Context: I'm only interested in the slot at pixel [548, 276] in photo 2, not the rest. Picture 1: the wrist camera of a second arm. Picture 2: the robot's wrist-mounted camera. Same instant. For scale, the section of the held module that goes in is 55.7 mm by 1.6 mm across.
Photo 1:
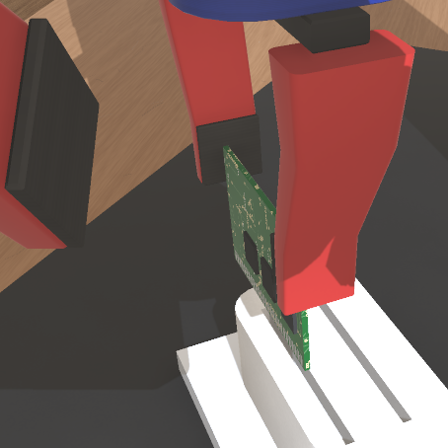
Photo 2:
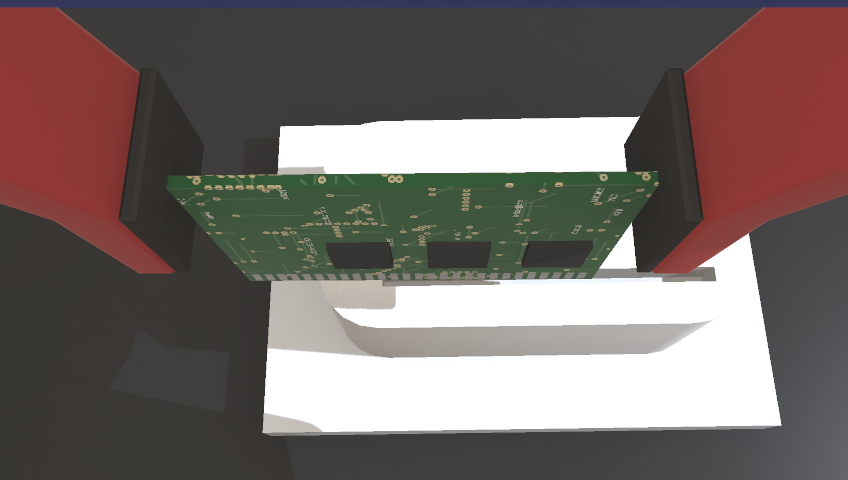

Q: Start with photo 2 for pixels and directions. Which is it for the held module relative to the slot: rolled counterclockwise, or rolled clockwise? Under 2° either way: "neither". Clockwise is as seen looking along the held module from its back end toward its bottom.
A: neither
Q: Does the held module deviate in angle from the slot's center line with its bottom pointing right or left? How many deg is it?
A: 0.6° right
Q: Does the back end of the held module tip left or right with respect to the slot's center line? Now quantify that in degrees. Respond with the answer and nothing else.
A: 0.6° left
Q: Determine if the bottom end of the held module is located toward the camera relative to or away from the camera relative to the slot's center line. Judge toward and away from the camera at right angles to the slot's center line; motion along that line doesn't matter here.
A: Toward
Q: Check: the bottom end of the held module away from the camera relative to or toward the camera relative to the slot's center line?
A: Toward
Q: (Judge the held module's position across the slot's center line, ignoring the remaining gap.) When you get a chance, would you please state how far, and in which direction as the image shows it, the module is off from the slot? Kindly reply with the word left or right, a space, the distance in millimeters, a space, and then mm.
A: left 20.8 mm
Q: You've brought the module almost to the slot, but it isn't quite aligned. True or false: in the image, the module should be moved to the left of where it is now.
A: False
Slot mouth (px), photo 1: x=303, y=369
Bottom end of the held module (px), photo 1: x=269, y=308
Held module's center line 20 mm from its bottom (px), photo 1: x=264, y=251
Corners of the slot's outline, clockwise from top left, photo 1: x=260, y=309, x=268, y=306, x=355, y=441, x=345, y=445
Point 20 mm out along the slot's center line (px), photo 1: x=300, y=310
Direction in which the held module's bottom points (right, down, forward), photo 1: [0.02, 0.85, 0.53]
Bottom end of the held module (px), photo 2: x=420, y=275
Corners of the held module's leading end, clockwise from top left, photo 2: x=256, y=271, x=585, y=269, x=586, y=279, x=255, y=281
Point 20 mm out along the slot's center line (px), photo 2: x=569, y=237
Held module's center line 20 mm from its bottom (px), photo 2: x=416, y=234
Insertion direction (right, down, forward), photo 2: [0.01, 0.33, 0.94]
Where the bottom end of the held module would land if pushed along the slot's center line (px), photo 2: x=420, y=283
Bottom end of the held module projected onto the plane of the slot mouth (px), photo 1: x=270, y=322
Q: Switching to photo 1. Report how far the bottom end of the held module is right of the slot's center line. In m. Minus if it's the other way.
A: -0.0083
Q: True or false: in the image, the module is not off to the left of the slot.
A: False
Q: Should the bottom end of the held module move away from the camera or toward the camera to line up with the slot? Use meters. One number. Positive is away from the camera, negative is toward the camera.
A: -0.0202
